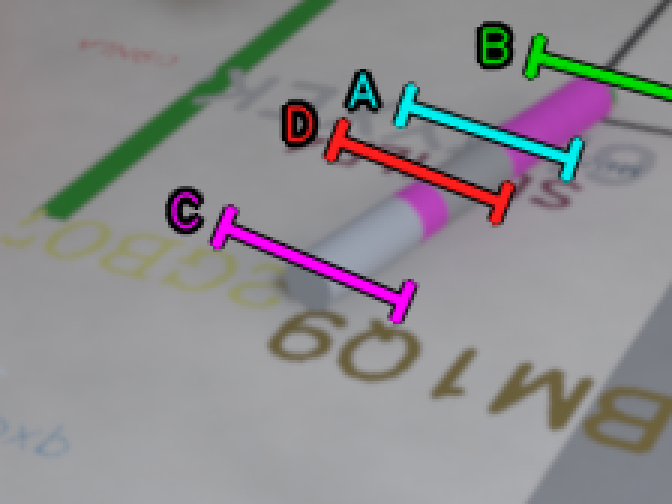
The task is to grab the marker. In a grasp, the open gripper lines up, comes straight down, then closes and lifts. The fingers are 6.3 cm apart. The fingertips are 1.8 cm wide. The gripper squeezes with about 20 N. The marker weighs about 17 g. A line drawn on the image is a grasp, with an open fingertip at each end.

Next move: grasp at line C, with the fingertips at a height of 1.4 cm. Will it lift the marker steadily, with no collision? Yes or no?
No
